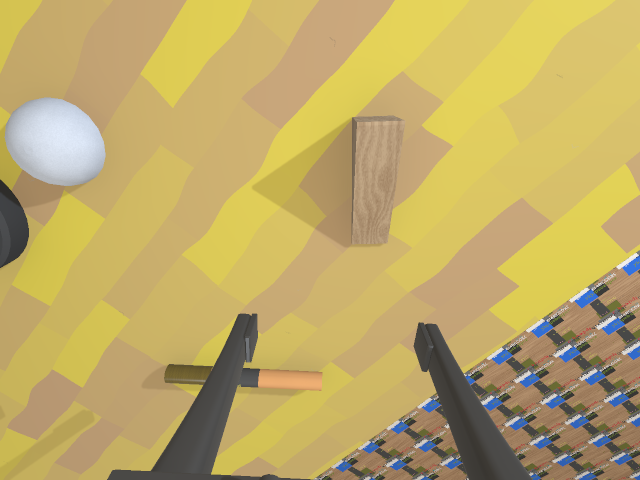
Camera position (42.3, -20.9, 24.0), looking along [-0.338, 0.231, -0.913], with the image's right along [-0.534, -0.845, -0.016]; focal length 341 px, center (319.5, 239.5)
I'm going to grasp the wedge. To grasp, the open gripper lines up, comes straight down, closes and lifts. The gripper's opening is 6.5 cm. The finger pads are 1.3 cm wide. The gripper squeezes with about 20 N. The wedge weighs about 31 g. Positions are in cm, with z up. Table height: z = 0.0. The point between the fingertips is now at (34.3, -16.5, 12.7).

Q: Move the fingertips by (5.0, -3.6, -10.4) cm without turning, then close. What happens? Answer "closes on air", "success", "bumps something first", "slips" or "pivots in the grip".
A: bumps something first
